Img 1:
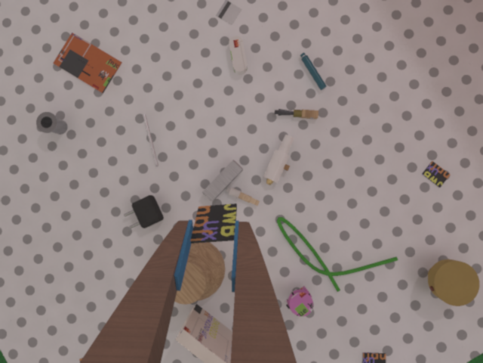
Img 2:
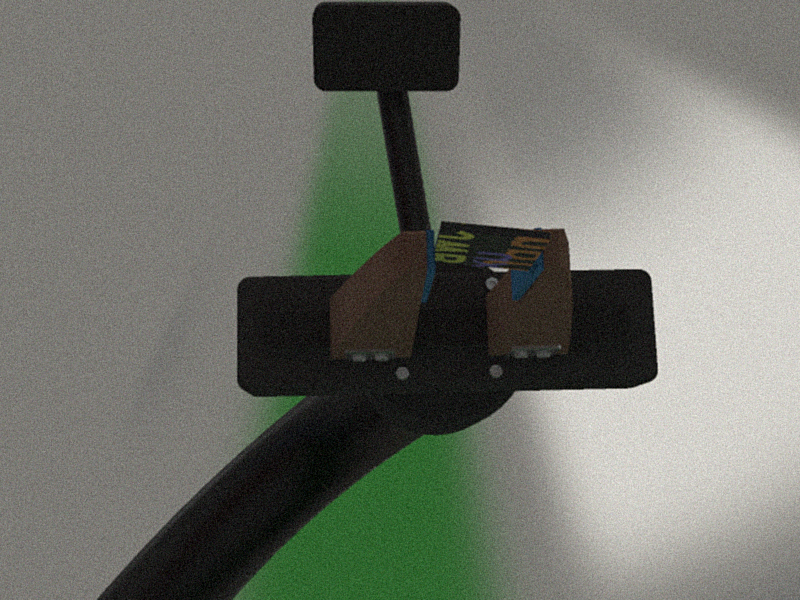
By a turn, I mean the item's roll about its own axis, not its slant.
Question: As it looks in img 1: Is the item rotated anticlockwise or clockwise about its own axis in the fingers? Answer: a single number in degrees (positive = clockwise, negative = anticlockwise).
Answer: -7

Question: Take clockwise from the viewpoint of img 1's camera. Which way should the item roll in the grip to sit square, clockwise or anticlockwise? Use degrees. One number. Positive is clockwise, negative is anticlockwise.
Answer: 7

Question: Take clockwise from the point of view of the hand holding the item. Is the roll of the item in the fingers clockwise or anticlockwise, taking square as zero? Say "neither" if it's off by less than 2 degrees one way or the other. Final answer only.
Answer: anticlockwise

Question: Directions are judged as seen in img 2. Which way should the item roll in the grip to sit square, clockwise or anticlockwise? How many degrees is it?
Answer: 7 degrees anticlockwise
